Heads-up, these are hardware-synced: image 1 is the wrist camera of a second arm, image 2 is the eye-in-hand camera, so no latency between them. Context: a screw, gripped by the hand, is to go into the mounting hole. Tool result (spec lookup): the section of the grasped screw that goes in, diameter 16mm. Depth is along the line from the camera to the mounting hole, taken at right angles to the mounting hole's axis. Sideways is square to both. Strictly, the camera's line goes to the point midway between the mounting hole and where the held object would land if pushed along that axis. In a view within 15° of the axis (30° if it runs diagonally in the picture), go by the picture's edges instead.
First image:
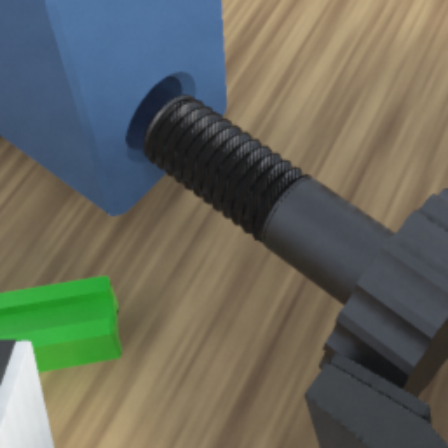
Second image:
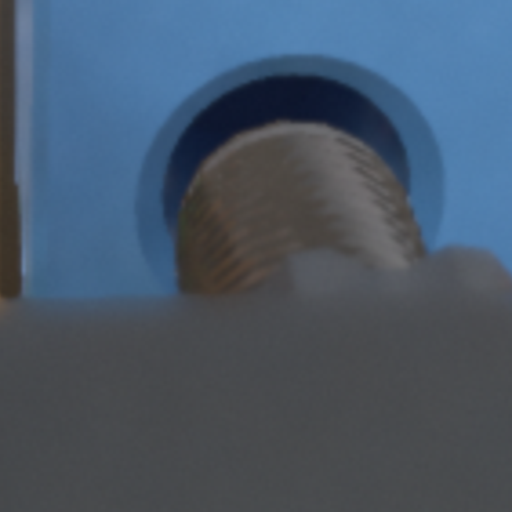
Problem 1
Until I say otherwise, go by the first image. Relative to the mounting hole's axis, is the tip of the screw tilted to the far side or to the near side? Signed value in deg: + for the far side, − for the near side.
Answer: +3
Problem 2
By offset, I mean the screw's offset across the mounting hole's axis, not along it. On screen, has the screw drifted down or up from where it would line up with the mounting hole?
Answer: Down
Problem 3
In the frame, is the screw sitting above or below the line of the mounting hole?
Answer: Below
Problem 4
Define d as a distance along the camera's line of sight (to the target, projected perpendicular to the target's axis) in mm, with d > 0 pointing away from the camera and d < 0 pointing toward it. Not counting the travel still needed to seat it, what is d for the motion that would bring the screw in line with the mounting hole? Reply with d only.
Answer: -1.1
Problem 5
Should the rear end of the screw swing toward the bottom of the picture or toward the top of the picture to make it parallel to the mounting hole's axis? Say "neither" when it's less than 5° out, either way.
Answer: neither
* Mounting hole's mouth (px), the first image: [161, 118]
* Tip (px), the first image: [169, 126]
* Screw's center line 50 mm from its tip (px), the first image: [370, 270]
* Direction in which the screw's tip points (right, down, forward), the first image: [-0.75, -0.51, 0.42]
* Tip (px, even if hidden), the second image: [291, 230]
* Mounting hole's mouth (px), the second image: [289, 202]
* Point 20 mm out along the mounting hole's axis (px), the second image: [333, 326]
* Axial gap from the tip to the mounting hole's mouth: 1.9 mm
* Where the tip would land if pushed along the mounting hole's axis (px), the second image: [287, 219]
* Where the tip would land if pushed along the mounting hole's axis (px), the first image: [162, 122]
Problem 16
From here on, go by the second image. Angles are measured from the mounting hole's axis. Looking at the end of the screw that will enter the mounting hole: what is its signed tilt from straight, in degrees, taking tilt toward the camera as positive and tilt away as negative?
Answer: -3°
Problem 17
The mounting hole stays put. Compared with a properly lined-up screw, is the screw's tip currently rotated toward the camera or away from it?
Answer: The tip is rotated 3° away from the camera.
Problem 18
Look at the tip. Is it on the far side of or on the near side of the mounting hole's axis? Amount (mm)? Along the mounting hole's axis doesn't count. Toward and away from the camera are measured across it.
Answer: Far side, 1.1 mm
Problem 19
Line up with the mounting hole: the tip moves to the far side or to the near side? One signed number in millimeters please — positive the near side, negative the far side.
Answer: +1.1
